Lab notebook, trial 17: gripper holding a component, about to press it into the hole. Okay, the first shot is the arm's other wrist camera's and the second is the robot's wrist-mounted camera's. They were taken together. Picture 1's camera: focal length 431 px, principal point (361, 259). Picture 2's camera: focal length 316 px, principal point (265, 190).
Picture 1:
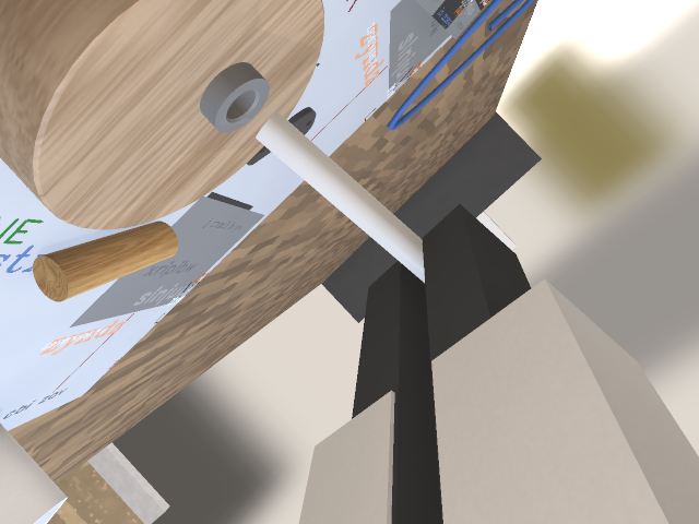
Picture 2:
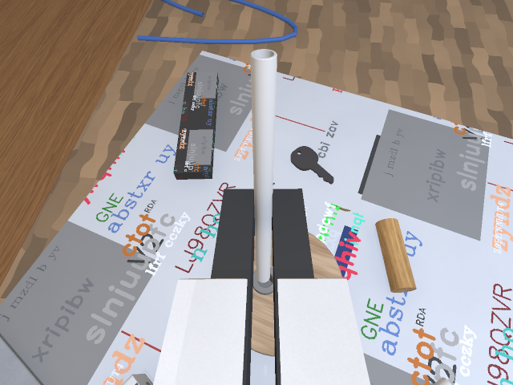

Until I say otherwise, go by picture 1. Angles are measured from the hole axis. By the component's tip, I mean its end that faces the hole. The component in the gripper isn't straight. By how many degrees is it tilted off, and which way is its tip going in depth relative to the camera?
15°, tip toward the camera
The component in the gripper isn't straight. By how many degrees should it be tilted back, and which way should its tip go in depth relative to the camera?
15°, tip away from the camera
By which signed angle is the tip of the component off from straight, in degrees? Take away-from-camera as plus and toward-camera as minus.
-15°
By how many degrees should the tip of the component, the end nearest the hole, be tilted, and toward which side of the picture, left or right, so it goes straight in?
6° to the right
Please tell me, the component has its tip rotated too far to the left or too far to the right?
Too far to the left.
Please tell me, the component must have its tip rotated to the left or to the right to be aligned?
To the right.
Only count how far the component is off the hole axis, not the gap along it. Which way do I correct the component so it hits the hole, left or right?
left
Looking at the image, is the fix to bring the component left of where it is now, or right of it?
The fix is to bring it left.
